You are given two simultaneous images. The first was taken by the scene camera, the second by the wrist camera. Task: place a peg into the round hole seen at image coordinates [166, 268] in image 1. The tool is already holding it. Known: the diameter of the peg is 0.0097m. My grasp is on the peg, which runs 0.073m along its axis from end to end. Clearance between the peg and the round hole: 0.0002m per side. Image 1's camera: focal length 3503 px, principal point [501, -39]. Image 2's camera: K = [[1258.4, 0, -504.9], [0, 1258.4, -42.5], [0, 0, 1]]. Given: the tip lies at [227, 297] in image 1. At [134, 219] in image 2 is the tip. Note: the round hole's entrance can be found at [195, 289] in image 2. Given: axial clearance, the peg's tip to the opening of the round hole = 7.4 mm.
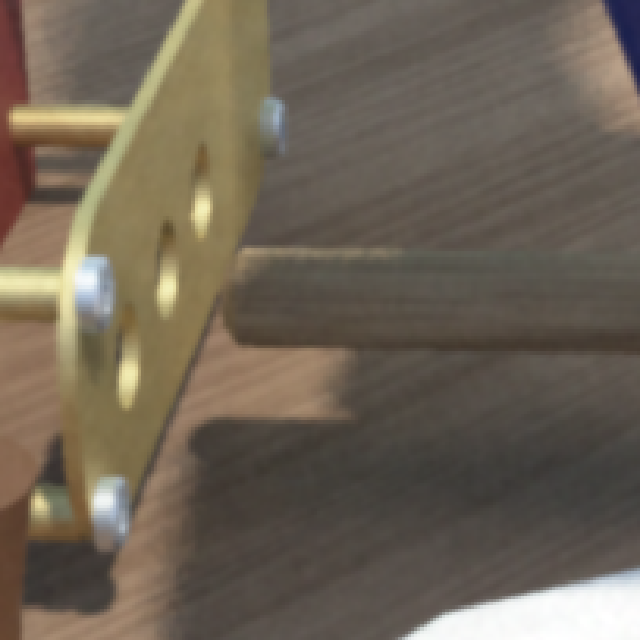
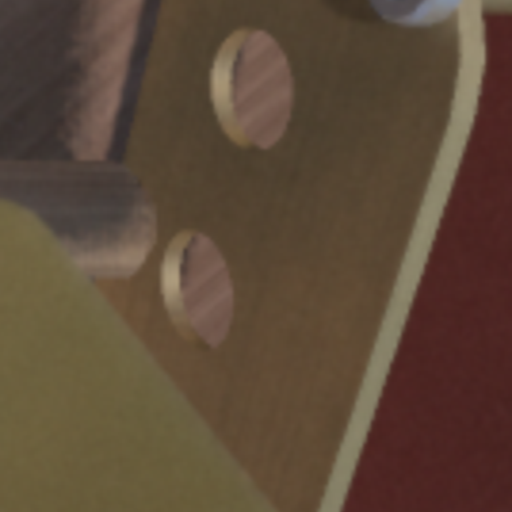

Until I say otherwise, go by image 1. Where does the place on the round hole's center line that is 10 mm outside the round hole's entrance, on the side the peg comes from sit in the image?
[265, 270]
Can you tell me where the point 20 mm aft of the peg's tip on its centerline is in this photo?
[430, 300]
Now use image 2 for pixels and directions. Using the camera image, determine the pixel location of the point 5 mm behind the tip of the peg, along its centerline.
[77, 218]
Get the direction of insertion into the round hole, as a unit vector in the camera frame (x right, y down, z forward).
[1.00, 0.02, 0.06]
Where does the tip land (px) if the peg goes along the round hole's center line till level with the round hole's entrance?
[218, 220]
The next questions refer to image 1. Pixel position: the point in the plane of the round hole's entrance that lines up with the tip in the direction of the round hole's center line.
[152, 296]
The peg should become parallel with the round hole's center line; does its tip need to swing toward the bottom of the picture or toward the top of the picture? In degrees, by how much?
0 degrees
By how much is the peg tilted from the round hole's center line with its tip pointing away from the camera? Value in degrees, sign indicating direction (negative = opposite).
0
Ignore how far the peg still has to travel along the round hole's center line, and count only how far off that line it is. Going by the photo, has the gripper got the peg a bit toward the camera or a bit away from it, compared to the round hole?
A bit toward the camera, 7 mm.
